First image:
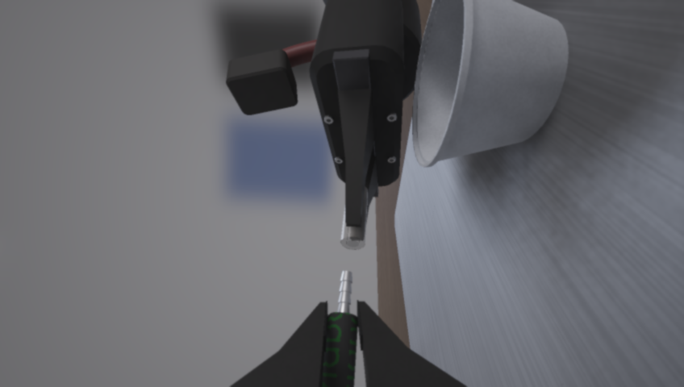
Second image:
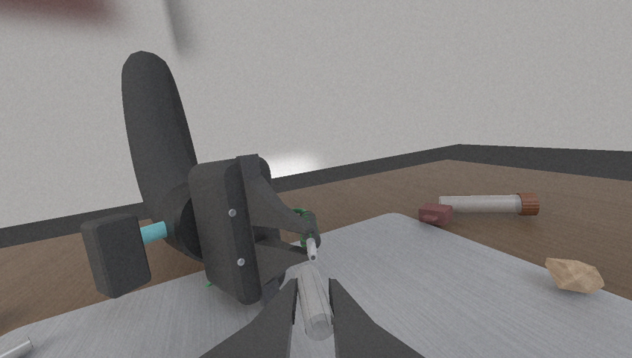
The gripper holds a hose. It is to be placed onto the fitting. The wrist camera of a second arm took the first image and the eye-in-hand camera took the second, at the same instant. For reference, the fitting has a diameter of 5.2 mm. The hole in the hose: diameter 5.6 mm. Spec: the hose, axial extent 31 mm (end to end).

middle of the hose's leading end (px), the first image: x=352, y=243

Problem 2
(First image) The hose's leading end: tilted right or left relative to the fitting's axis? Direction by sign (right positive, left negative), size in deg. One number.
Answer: -0.2
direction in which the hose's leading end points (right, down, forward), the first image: [-0.10, 0.75, -0.66]
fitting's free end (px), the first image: x=347, y=272
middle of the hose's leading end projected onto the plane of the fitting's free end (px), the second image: x=305, y=261
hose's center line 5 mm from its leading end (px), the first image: x=353, y=234
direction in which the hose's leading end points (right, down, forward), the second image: [-0.18, -0.21, 0.96]
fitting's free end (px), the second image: x=313, y=257

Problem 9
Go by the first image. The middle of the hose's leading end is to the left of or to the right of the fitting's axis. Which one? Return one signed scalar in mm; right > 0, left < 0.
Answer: 1.2

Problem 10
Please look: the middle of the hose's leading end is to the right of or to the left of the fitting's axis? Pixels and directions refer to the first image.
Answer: right

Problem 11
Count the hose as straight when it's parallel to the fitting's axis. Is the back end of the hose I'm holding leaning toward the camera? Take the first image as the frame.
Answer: No.

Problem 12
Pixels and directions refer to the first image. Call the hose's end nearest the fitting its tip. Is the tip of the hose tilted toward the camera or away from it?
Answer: toward
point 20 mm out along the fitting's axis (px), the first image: x=351, y=231
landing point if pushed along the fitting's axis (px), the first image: x=350, y=269
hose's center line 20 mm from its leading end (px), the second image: x=314, y=304

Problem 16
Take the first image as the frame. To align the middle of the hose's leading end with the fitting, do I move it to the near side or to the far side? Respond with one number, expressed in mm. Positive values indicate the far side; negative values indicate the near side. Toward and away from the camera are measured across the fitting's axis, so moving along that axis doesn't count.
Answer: 4.0

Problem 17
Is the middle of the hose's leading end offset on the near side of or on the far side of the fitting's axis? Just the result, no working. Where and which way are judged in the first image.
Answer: near side
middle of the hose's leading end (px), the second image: x=306, y=275
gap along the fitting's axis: 11.7 mm
